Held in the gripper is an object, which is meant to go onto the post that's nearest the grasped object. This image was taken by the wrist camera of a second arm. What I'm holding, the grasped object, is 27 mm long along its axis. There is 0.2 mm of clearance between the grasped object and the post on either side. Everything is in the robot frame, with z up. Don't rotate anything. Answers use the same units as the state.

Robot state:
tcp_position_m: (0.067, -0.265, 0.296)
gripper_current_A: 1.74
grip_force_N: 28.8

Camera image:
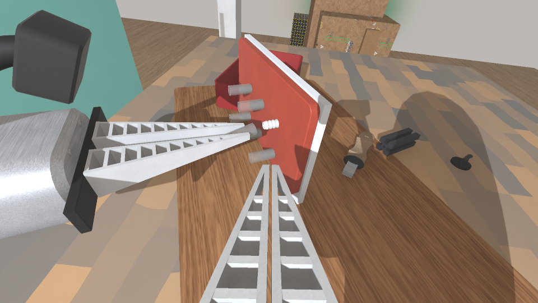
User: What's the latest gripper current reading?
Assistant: 1.74 A

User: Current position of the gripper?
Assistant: (0.067, -0.265, 0.296)
